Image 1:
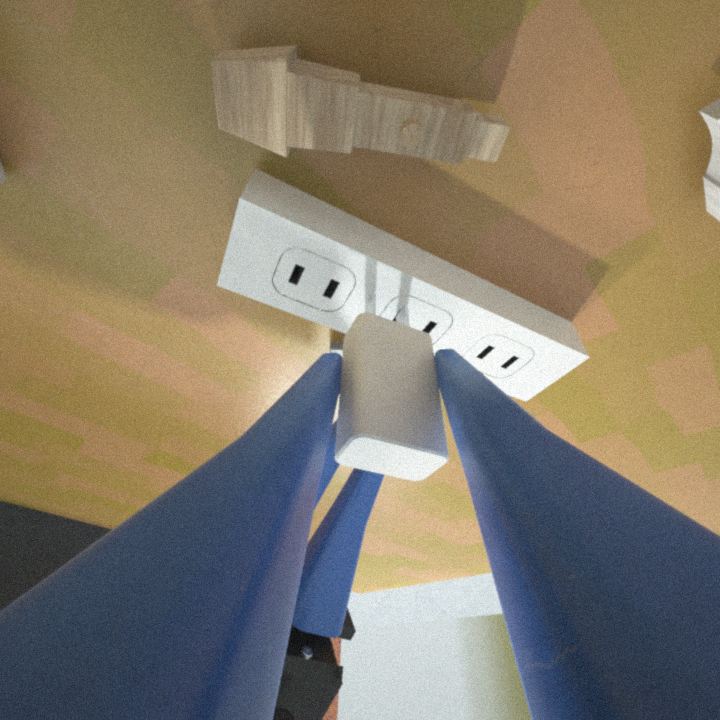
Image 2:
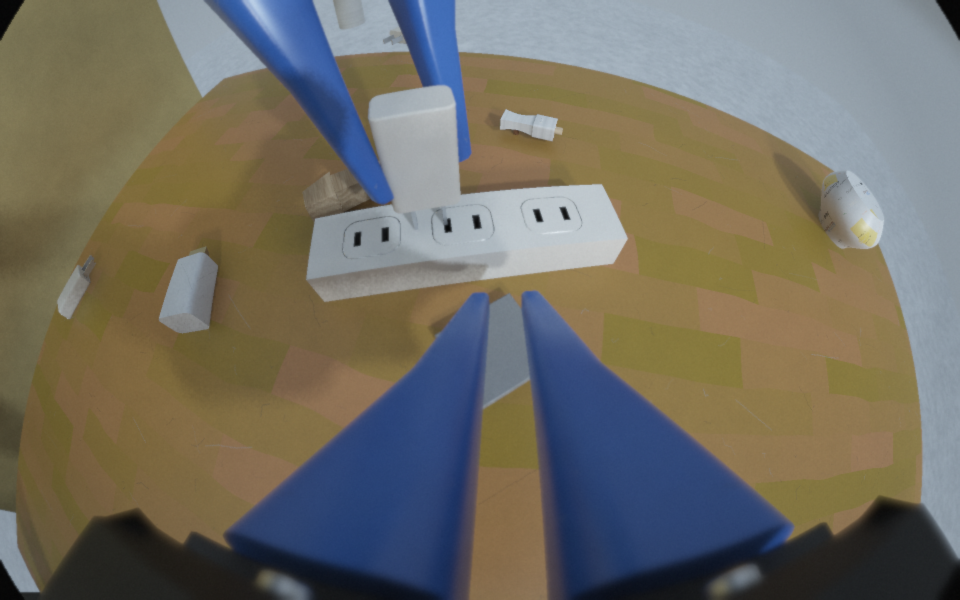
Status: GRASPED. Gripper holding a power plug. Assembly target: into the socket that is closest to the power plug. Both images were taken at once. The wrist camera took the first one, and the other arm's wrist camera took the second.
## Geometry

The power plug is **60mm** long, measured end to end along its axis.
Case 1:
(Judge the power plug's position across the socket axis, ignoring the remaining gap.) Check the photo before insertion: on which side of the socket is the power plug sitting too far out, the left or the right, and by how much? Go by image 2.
The left, 13.5 mm
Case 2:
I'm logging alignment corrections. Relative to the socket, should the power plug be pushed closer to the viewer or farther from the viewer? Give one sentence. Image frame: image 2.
It should be pushed closer to the viewer.
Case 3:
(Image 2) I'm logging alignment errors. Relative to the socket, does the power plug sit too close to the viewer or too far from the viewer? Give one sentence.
It sits too far from the viewer.
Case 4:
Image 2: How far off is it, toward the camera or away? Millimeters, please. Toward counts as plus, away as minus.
-2.9 mm
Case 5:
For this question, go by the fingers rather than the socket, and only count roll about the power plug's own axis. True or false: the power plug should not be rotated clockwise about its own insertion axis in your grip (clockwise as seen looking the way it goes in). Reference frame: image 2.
True
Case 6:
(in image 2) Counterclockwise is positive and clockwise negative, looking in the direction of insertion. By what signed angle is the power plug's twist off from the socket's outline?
+3°
